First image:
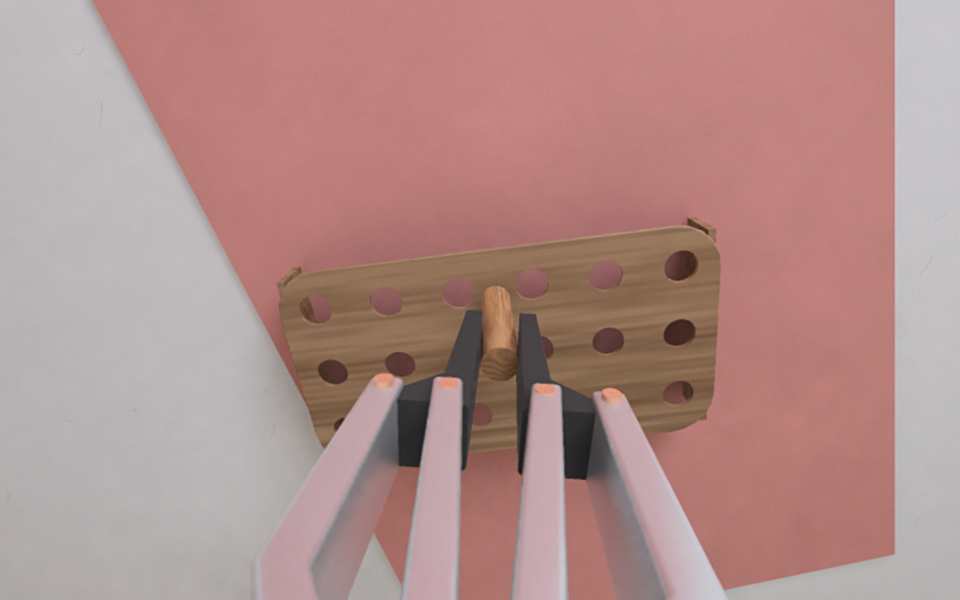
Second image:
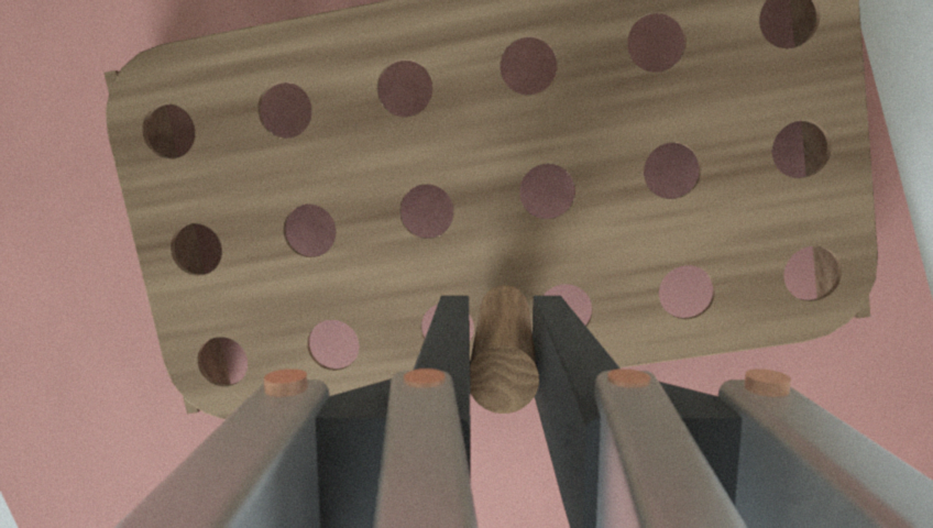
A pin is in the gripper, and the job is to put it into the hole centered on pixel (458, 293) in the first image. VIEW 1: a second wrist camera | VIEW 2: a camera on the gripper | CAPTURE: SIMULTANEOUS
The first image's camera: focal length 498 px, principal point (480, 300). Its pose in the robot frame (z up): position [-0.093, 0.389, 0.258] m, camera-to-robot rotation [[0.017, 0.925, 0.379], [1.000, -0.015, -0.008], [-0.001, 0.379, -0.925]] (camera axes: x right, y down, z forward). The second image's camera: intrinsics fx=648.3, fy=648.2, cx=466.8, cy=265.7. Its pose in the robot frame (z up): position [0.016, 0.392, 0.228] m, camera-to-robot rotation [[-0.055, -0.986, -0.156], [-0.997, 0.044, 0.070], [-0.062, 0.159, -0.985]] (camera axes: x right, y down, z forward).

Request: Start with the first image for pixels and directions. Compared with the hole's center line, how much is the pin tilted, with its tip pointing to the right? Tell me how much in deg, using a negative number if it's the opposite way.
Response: 0
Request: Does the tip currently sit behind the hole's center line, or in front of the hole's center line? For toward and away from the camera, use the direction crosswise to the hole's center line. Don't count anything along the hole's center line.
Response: behind
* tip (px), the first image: (495, 299)
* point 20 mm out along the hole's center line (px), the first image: (456, 313)
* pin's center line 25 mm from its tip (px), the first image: (497, 327)
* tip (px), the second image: (504, 309)
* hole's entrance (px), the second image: (565, 310)
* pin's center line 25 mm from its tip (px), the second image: (503, 336)
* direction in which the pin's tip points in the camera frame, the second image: [0.06, -0.16, 0.99]
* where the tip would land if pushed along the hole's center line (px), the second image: (504, 306)
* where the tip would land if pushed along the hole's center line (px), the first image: (495, 296)
